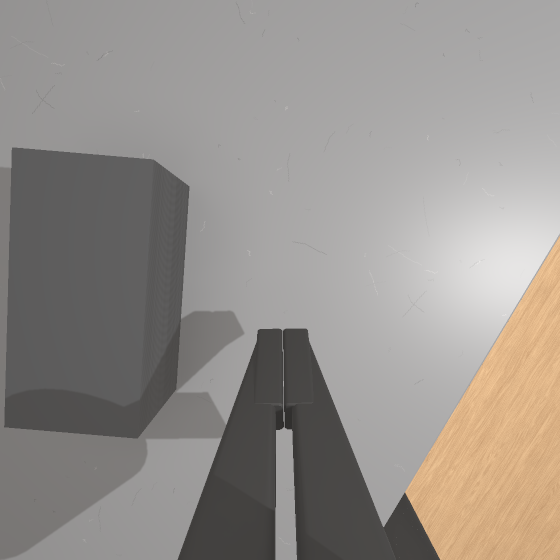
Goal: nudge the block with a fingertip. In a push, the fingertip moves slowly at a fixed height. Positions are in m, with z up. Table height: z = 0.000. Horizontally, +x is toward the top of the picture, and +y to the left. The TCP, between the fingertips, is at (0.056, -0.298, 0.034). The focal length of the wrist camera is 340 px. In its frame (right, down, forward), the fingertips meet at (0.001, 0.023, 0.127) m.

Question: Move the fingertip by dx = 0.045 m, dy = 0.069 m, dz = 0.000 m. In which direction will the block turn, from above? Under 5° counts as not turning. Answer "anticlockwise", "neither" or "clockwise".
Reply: anticlockwise

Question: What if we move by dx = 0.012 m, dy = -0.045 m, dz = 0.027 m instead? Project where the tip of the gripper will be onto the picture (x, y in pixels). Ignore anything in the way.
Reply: (438, 322)

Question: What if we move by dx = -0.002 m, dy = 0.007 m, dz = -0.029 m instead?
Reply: (267, 329)

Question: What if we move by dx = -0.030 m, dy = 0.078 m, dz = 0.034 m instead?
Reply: (4, 475)

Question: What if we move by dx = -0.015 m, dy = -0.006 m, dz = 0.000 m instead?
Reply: (298, 379)
